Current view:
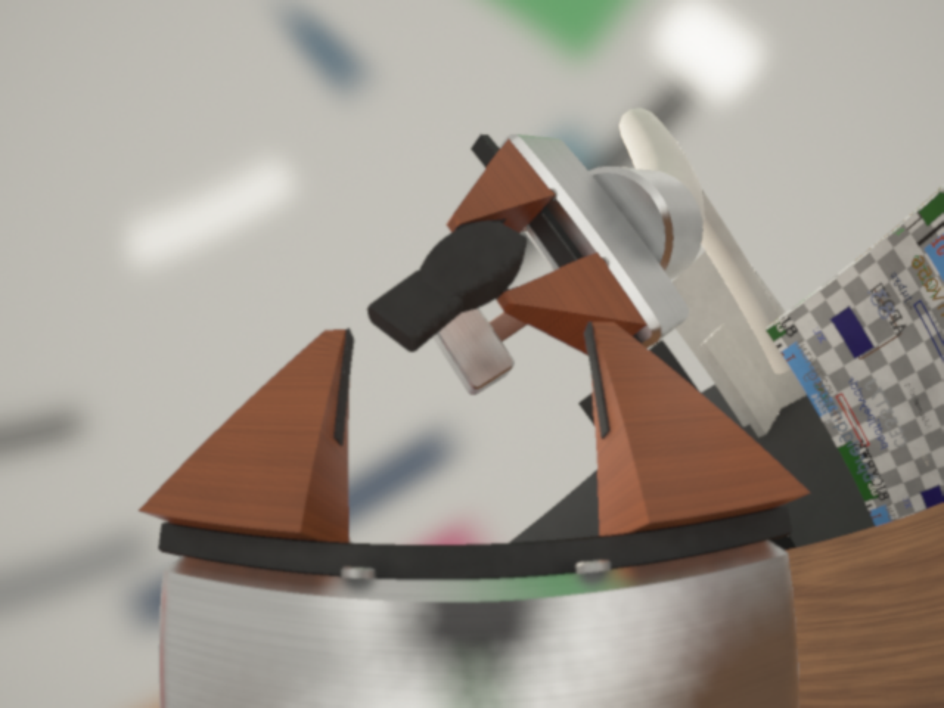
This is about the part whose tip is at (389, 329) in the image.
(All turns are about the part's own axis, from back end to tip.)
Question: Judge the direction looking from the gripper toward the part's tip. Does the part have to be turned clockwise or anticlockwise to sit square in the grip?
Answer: anticlockwise
